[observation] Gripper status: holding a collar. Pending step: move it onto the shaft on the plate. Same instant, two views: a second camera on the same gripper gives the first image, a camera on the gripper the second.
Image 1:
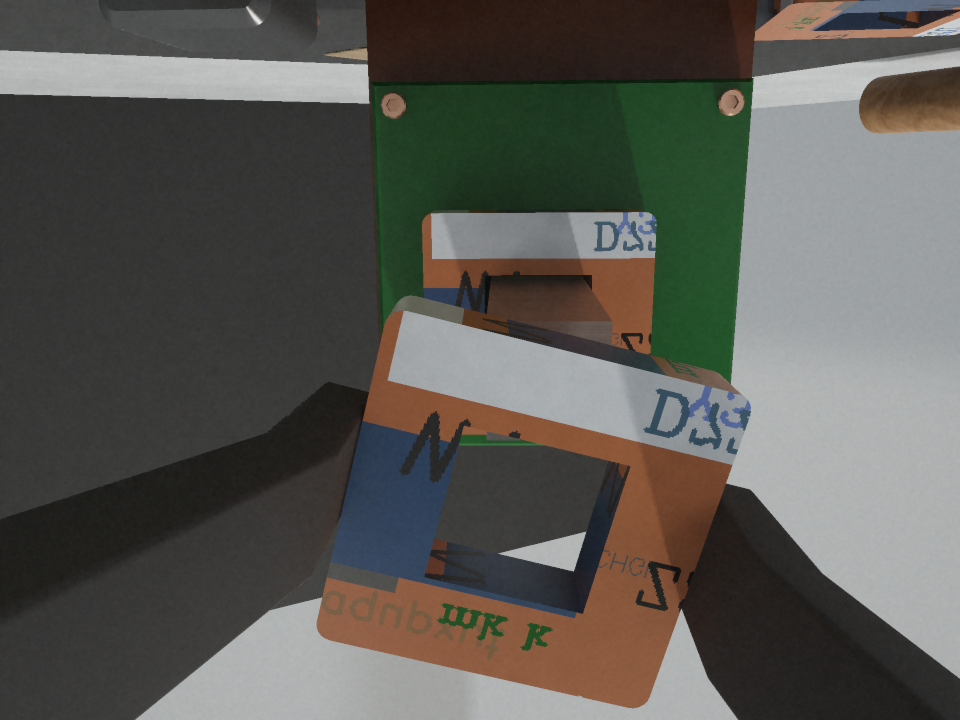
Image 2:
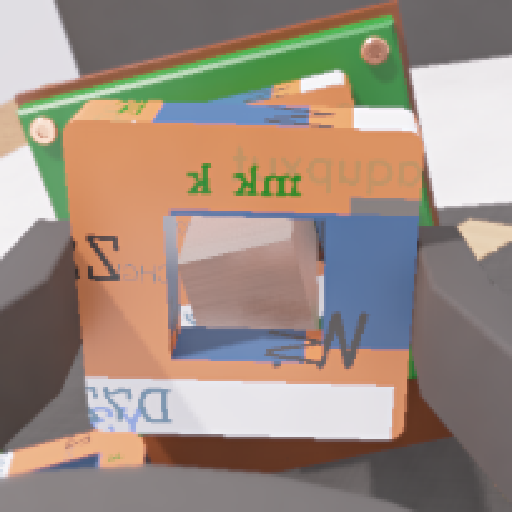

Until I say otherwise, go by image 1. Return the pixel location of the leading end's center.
[521, 487]

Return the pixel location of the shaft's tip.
[548, 382]

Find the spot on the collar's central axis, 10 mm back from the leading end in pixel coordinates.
[524, 514]

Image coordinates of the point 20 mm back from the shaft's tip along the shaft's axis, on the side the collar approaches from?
[554, 417]

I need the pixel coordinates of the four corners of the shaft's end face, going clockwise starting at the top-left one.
[485, 321], [612, 321], [608, 440], [486, 440]

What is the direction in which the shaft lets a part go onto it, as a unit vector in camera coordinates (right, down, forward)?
[0.03, -0.25, 0.97]

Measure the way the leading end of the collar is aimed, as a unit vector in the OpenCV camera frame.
[0.01, -0.25, 0.97]

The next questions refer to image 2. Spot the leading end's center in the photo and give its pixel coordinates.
[251, 262]

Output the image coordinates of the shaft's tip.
[249, 304]

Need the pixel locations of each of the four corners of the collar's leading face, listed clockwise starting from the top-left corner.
[80, 99], [419, 109], [398, 402], [106, 394]

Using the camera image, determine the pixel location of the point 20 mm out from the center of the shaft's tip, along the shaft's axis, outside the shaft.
[243, 351]

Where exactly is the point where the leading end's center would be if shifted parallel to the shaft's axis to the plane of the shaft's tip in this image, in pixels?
[255, 232]

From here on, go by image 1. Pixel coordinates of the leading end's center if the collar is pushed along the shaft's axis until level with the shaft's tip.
[519, 454]

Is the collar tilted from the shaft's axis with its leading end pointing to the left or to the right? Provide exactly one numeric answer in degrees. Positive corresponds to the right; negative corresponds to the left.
-1.3

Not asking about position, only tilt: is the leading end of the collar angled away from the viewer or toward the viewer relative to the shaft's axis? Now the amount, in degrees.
0.2° toward

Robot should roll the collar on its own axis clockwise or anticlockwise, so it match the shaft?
anticlockwise

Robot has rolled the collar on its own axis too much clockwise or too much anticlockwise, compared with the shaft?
clockwise

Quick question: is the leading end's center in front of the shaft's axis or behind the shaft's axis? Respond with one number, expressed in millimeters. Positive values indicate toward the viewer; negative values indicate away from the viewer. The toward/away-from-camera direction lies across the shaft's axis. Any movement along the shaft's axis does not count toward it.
-13

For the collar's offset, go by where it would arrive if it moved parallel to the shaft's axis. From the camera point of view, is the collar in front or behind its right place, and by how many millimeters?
Behind, 13 mm

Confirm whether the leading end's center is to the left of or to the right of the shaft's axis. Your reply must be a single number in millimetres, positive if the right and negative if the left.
-7

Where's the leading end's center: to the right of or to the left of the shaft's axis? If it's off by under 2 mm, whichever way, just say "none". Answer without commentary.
Left
